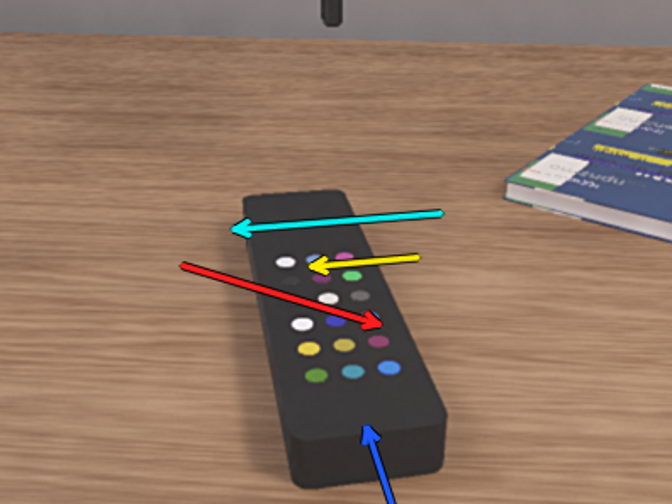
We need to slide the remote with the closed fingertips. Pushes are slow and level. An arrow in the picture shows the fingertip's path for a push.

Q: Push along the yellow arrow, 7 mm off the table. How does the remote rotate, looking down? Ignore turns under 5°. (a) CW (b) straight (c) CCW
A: c
